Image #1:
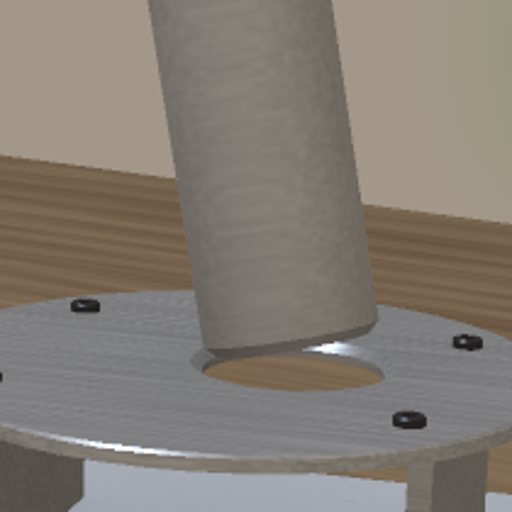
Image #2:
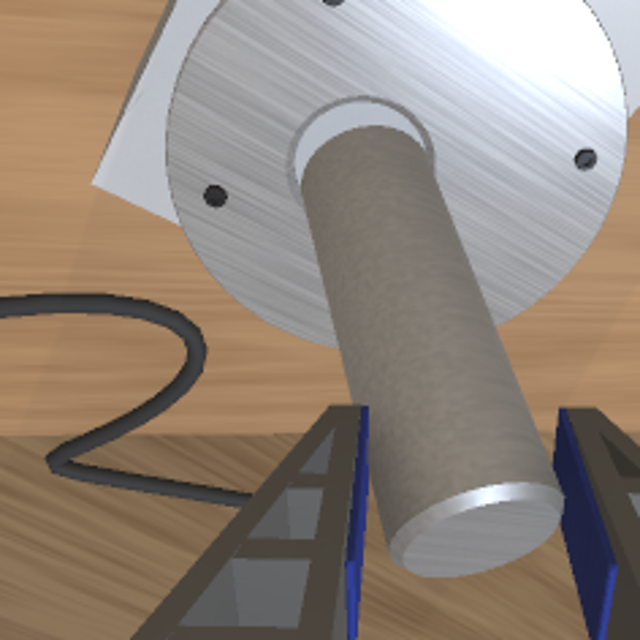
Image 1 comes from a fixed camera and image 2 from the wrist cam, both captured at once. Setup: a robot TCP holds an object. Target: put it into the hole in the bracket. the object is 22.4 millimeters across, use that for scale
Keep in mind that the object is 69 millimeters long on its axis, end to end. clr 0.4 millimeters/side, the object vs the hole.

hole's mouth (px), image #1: [293, 363]
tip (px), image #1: [292, 343]
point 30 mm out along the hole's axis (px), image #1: [303, 124]
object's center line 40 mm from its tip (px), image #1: [242, 21]
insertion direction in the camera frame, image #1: [-0.03, 0.93, 0.36]
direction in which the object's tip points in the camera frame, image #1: [0.16, 0.97, 0.20]
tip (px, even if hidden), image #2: [364, 176]
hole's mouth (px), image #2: [361, 169]
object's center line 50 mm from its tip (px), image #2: [440, 414]
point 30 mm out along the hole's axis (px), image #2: [377, 263]
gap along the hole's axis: 2.6 mm
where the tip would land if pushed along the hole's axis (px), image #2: [363, 169]
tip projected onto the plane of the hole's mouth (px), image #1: [291, 363]
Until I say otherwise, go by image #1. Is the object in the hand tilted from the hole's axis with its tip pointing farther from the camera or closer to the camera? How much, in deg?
closer, 9°
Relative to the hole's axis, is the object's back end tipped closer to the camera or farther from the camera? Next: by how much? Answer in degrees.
farther, 9°
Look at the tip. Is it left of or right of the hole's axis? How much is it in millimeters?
left, 0.2 mm
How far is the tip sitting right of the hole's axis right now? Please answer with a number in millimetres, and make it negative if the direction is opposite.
-0.2
